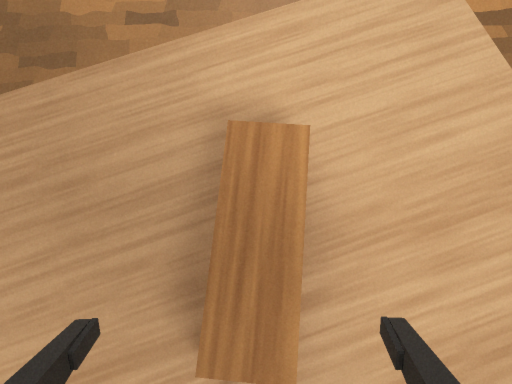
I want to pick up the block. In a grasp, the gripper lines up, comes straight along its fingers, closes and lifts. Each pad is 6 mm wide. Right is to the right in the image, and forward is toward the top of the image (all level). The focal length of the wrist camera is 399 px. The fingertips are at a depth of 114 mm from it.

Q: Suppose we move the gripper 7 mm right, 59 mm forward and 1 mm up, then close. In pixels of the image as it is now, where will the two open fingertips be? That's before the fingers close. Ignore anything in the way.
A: [142, 139] and [385, 134]

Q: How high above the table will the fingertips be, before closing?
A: 40 mm

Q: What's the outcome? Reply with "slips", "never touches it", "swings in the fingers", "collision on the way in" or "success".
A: never touches it

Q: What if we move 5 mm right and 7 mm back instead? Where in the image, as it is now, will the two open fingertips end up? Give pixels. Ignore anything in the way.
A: [113, 351] and [399, 350]
